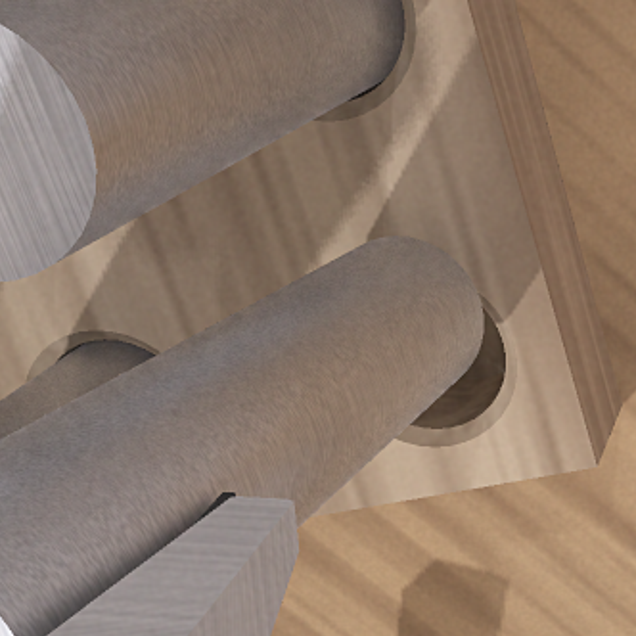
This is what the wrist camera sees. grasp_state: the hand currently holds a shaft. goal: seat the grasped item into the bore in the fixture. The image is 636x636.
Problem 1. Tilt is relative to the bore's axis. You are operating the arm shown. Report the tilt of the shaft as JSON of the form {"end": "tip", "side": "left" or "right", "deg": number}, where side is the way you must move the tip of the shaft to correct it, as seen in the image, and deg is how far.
{"end": "tip", "side": "left", "deg": 2.7}

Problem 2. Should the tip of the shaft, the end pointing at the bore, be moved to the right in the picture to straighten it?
No

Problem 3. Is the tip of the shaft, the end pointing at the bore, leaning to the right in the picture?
Yes

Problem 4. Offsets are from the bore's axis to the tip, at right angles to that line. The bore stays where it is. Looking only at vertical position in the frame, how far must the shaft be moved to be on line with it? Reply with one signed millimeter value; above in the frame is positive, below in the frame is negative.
-8.6 mm

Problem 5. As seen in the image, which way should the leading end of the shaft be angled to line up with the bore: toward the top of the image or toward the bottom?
top

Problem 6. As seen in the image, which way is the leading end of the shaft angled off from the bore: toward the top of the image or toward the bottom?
bottom

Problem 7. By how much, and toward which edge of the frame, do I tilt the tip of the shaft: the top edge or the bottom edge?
3.9° toward the top edge
